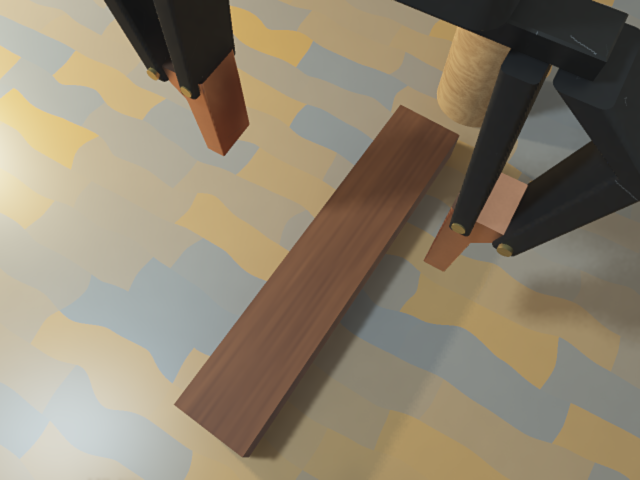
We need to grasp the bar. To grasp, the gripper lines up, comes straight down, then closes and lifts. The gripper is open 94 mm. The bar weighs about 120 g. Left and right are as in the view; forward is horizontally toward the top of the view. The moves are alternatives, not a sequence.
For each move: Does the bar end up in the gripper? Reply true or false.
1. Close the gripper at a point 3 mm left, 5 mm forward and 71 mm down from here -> true
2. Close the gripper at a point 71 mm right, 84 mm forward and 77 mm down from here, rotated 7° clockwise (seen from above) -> true
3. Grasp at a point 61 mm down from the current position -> false
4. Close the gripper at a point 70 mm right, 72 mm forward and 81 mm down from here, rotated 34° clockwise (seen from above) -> false
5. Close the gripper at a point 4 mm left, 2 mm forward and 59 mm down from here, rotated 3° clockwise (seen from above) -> false
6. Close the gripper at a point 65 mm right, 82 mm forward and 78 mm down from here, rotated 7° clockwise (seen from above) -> true
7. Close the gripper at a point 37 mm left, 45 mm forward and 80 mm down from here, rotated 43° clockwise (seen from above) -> false
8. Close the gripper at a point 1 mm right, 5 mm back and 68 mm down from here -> true
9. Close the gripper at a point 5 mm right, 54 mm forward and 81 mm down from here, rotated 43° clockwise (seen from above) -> false
